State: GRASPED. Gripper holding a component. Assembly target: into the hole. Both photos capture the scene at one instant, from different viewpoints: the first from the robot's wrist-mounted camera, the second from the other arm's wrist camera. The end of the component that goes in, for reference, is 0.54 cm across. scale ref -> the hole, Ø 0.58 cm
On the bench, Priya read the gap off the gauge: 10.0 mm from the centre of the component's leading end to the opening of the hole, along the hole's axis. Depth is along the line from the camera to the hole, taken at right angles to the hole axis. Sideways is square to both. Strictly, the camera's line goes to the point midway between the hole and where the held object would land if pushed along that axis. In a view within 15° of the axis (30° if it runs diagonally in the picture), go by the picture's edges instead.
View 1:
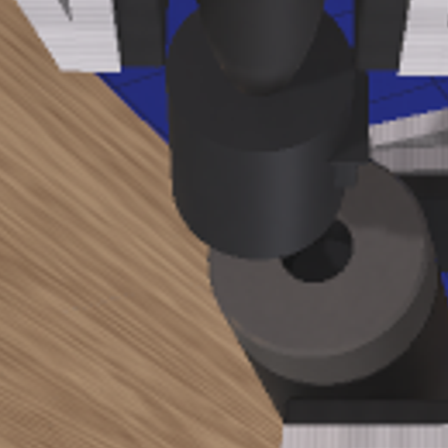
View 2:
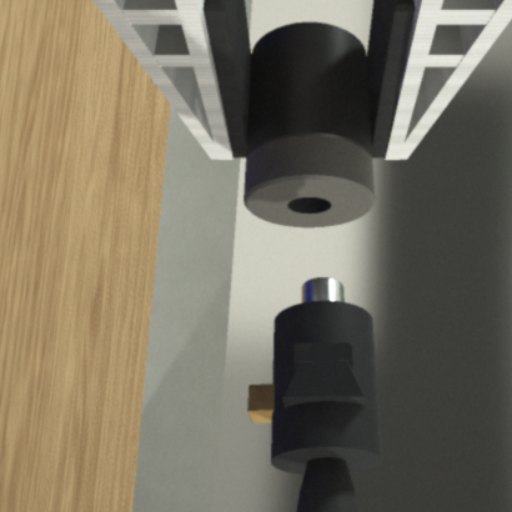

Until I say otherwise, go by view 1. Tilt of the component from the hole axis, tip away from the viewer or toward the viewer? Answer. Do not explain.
Away
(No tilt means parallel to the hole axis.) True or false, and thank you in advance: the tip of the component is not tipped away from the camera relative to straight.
False
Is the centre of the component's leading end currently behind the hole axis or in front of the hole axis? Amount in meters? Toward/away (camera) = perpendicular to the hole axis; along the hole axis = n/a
In front, 0.0005 m
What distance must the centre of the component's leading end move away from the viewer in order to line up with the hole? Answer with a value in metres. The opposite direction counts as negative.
0.0005
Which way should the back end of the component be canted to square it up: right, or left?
It should be canted left.
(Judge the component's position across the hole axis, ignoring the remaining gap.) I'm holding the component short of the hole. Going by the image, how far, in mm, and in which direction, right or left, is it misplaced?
2.8 mm, left
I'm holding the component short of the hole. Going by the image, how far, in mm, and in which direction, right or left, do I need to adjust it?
2.8 mm, right
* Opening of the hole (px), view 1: [316, 247]
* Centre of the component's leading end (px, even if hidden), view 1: [257, 210]
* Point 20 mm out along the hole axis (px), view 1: [264, 120]
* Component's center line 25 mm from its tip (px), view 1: [260, 24]
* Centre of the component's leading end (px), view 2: [322, 286]
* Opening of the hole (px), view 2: [309, 205]
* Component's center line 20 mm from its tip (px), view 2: [326, 462]
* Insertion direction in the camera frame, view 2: [0.00, -0.87, 0.49]
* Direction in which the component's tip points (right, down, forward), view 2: [-0.01, -0.75, 0.67]
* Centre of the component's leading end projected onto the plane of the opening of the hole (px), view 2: [321, 212]
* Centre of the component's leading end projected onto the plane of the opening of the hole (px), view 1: [284, 268]
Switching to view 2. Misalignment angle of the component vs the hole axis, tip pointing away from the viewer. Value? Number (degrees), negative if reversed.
12
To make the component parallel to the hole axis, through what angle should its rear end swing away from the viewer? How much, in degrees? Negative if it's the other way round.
12
